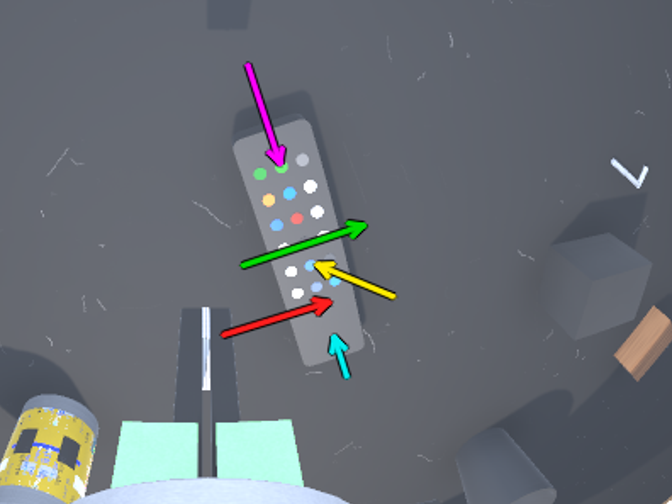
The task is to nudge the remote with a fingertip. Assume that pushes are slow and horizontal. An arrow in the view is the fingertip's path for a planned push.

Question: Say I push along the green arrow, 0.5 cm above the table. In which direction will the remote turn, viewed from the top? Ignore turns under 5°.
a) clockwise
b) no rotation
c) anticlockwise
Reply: a
